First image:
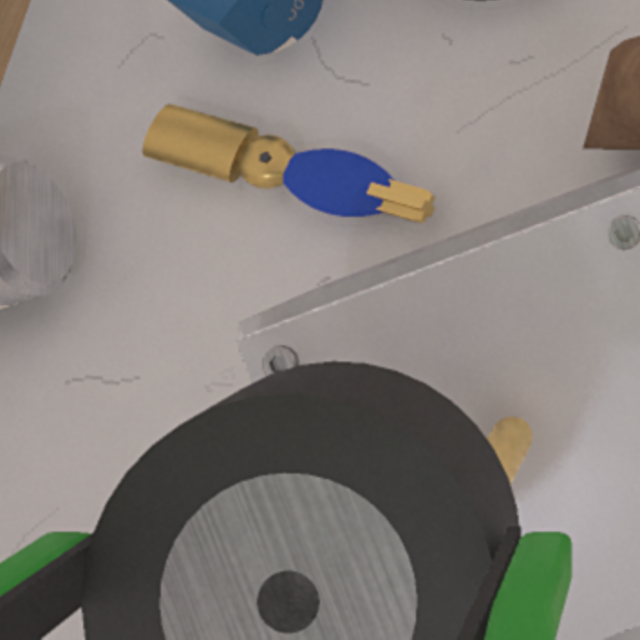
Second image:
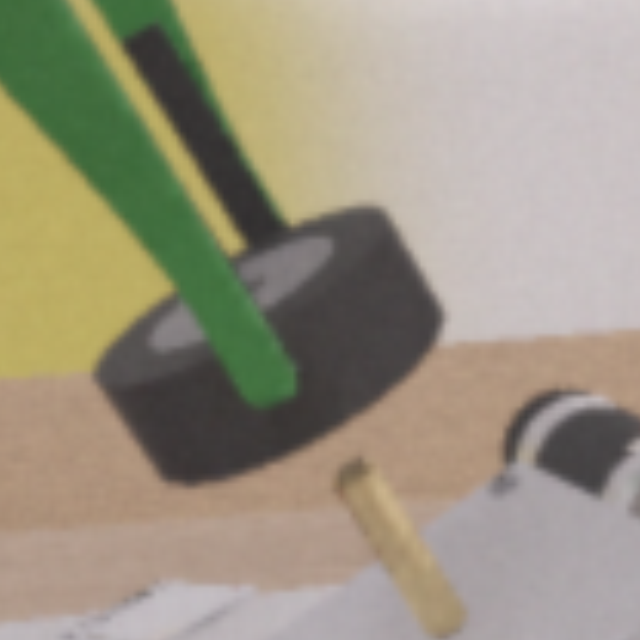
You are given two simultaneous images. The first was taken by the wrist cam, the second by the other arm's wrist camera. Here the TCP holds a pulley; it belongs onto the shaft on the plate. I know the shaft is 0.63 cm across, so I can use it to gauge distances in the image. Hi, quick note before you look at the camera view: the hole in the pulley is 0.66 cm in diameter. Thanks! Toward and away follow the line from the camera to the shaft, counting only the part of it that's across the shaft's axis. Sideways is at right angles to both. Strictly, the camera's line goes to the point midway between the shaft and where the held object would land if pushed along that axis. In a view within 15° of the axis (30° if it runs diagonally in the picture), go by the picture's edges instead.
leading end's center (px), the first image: (340, 541)
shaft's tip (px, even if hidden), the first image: (476, 497)
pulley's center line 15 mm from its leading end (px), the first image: (293, 595)
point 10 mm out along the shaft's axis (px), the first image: (458, 527)
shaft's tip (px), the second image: (349, 467)
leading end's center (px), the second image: (304, 392)
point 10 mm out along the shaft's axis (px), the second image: (310, 405)
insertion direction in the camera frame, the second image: [0.42, 0.84, 0.35]
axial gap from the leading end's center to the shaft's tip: 7 mm
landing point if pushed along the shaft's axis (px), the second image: (331, 434)
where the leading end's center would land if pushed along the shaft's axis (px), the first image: (359, 519)

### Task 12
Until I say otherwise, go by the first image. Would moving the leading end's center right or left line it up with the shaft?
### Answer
right

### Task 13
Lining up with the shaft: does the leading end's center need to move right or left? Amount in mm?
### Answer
right, 15 mm

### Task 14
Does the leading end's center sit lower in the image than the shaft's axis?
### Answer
yes

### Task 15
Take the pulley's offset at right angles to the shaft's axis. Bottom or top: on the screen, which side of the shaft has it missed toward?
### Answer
bottom

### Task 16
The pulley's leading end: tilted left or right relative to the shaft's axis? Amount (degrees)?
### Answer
0°

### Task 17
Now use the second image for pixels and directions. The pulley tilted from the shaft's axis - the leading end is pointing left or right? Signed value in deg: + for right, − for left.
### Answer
0
